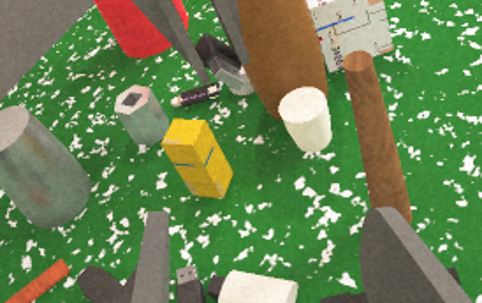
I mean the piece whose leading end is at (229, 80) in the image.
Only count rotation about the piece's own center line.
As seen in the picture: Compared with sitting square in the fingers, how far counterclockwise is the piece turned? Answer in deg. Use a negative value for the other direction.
+32
